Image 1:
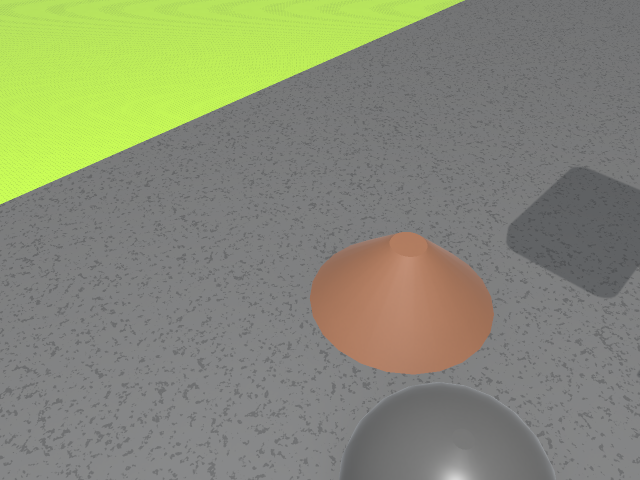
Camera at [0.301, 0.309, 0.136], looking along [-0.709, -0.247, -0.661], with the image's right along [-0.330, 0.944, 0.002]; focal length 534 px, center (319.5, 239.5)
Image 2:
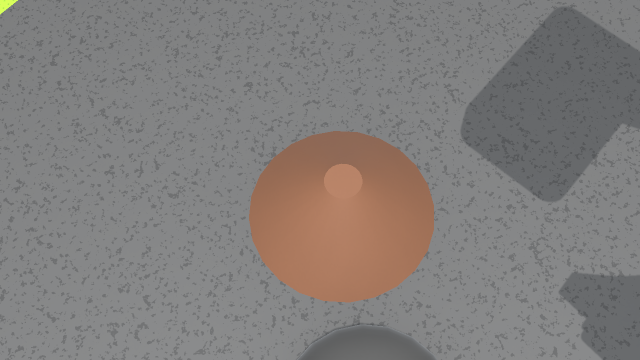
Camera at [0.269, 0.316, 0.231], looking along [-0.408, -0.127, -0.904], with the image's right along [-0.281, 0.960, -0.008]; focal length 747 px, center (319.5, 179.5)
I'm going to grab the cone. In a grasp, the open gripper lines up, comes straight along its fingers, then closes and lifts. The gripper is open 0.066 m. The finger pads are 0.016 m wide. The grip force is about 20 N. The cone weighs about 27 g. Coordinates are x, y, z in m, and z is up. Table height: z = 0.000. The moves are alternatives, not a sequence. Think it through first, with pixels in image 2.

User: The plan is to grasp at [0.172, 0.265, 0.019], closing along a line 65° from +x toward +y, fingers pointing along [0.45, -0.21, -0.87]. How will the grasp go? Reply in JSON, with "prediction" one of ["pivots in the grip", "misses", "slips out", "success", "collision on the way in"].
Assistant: Open fingertips: [183, 103] and [334, 224]
Their height above the table: 0.019 m
Way in: a finger hits the cone at [360, 191].
Answer: {"prediction": "collision on the way in"}

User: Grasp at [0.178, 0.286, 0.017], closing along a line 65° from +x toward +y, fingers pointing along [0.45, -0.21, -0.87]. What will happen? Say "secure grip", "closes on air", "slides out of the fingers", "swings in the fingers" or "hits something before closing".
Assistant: Open fingertips: [238, 135] and [396, 260]
Their height above the table: 0.017 m
Way in: clear.
The fingers overlap it by 0.013 m from their tips.
They meet a corner or a slope.
That's too steep for friction to hold.
Answer: slides out of the fingers
